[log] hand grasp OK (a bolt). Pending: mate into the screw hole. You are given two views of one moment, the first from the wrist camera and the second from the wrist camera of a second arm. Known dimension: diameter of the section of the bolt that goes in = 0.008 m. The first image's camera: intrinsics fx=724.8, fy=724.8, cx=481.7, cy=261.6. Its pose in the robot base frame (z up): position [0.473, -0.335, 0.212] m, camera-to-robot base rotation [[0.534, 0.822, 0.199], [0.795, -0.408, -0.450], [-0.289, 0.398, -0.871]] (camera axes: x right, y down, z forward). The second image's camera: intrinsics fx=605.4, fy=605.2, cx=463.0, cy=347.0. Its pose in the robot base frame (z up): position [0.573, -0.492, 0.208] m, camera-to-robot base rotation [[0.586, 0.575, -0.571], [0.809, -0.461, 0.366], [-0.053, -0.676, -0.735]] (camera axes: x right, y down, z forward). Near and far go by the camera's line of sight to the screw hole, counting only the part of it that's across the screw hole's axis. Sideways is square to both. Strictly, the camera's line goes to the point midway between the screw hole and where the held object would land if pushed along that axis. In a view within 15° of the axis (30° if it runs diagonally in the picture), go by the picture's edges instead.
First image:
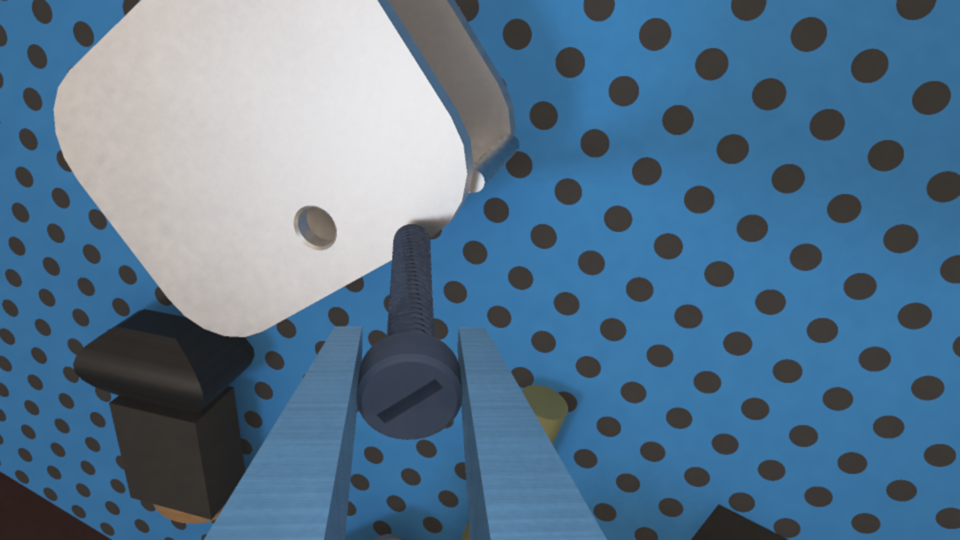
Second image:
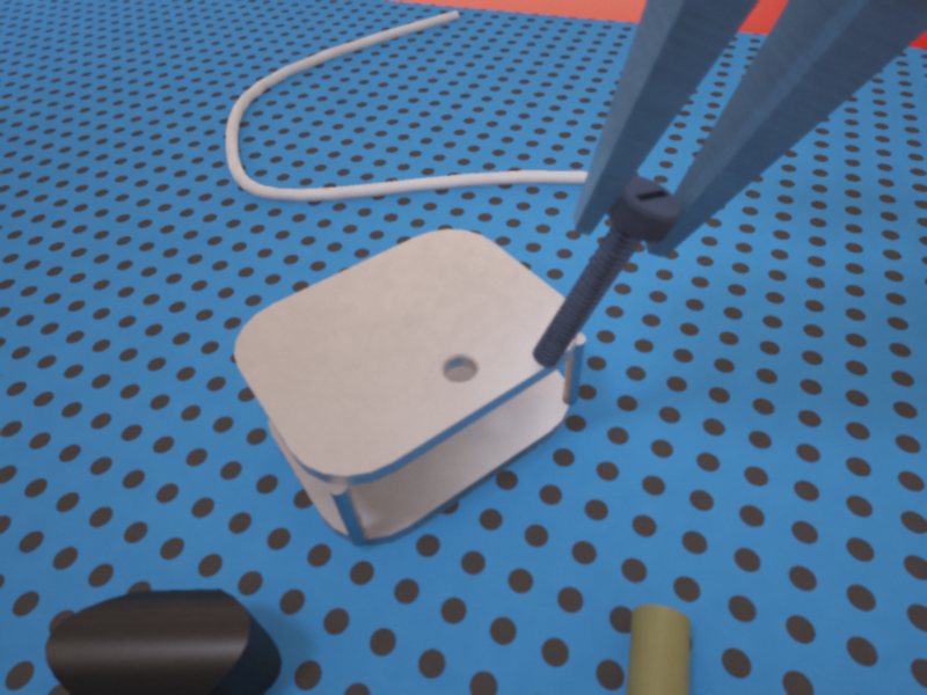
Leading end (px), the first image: [411, 239]
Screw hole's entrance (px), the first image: [315, 228]
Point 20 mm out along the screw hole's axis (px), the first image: [265, 264]
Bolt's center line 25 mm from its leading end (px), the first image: [411, 296]
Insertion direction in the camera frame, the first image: [0.29, -0.40, 0.87]
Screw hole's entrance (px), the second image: [459, 367]
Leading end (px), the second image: [544, 357]
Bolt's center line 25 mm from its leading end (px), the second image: [585, 295]
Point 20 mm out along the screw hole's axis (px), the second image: [455, 317]
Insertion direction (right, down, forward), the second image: [0.05, 0.68, 0.73]
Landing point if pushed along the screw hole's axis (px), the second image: [544, 361]
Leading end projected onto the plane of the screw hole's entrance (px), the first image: [414, 237]
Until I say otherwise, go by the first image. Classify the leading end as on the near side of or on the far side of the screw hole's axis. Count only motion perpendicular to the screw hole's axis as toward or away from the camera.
Near side
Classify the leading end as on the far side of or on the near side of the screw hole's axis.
Near side
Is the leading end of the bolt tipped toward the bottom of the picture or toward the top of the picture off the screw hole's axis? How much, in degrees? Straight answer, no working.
15° up
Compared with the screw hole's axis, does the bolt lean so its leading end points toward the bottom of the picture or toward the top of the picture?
Up
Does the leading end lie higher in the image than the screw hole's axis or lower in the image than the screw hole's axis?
Lower
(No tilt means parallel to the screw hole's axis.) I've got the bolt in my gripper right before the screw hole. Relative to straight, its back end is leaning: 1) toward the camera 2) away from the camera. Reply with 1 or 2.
1
